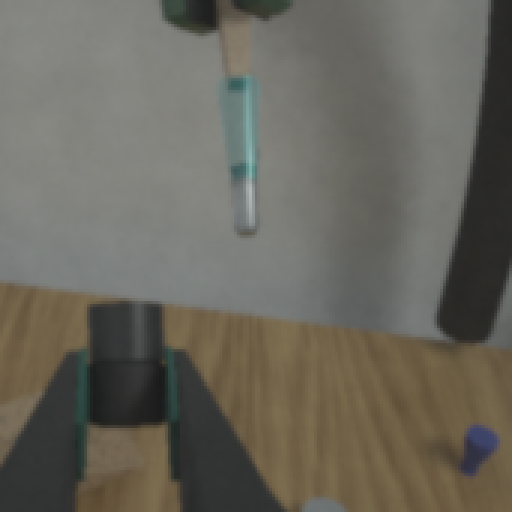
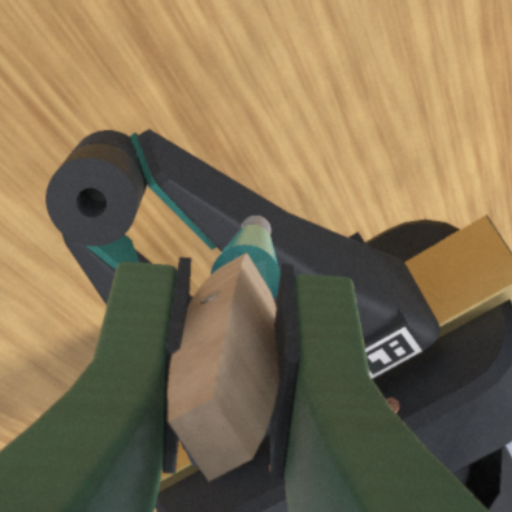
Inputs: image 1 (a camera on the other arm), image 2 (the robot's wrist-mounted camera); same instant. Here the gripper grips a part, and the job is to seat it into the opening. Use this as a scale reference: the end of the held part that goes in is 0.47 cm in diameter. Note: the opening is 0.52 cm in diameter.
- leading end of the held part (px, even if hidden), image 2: (256, 228)
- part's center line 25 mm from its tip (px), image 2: (247, 267)

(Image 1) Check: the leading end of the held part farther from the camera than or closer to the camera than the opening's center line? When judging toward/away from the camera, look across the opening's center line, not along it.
closer

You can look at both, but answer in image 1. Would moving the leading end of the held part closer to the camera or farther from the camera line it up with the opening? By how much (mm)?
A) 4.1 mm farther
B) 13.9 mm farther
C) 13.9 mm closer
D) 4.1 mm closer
B
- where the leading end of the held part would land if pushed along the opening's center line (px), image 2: (255, 208)
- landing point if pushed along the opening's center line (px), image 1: (248, 295)

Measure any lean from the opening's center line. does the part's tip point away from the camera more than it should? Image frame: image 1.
no

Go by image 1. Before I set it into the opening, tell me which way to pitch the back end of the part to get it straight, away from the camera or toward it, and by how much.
Toward the camera by 6.8°
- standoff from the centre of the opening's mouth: 11.6 mm
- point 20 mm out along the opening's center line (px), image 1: (124, 208)
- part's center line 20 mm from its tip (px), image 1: (241, 135)
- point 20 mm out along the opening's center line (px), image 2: (70, 240)
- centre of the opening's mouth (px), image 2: (91, 202)
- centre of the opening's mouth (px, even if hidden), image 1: (125, 305)
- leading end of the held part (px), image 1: (246, 233)
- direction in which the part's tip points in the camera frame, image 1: [0.01, 0.97, -0.24]
